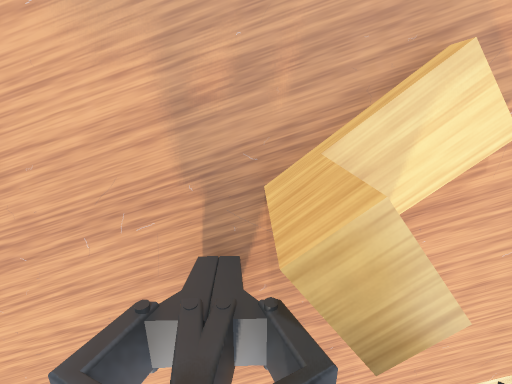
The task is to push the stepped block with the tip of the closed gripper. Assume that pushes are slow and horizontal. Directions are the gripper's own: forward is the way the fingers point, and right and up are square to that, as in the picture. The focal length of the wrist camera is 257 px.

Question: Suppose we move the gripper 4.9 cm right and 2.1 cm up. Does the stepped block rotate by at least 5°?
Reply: Yes.

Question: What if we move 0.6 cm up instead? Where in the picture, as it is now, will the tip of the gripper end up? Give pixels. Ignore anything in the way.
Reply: [219, 263]
